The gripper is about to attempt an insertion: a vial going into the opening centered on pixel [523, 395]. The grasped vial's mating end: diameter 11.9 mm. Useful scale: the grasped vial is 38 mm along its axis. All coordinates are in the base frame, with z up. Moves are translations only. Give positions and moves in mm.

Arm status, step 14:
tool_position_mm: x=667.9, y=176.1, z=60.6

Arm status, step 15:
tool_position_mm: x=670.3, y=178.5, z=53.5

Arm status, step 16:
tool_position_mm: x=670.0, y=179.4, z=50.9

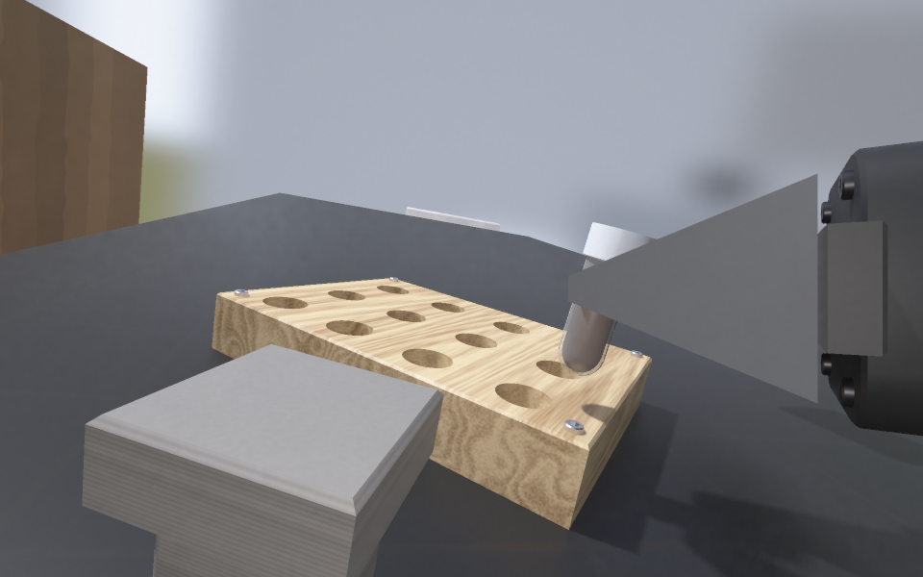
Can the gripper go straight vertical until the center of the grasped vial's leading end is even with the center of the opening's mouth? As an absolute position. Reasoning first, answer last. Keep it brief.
Now at x=670.0, y=179.4, z=50.9
Move by x=0.0, y=0.0, z=-8.5
x: 670.0 + 0.0 = 670.0
y: 179.4 + 0.0 = 179.4
z: 50.9 - 8.5 = 42.4
Answer: x=670.0, y=179.4, z=42.4
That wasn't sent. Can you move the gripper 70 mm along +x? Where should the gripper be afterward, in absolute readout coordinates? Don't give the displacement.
x=740.0, y=179.4, z=50.9
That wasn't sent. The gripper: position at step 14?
x=667.9, y=176.1, z=60.6
